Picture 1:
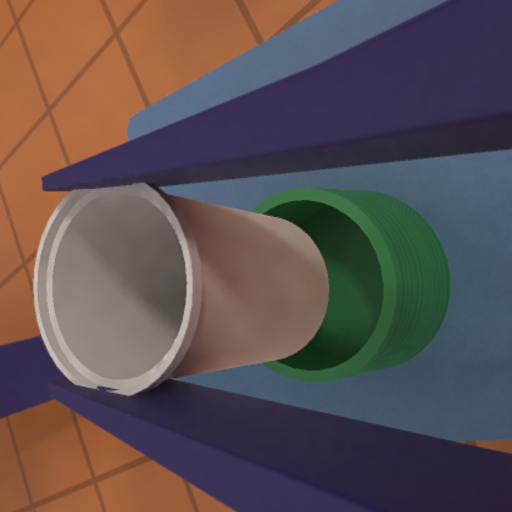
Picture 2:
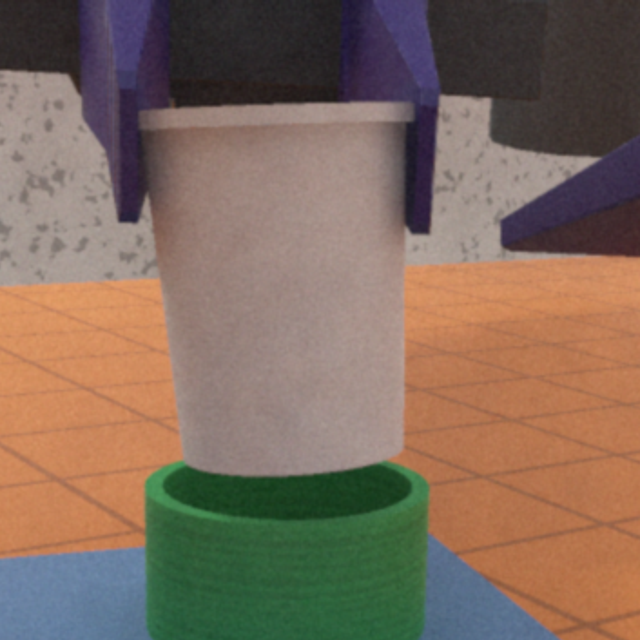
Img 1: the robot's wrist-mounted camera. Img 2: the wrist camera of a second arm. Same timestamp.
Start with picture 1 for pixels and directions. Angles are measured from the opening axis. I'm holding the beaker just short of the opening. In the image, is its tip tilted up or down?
Down
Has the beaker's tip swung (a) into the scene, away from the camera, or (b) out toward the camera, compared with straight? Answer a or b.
a
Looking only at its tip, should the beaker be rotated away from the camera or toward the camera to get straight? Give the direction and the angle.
Toward the camera, 4°
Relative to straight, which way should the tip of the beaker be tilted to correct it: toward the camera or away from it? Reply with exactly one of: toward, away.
toward
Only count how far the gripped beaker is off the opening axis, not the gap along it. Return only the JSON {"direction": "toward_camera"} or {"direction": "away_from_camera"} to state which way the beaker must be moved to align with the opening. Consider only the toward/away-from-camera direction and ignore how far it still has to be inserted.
{"direction": "toward_camera"}
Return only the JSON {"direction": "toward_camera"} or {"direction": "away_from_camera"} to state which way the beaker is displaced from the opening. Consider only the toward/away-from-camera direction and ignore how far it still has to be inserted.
{"direction": "away_from_camera"}
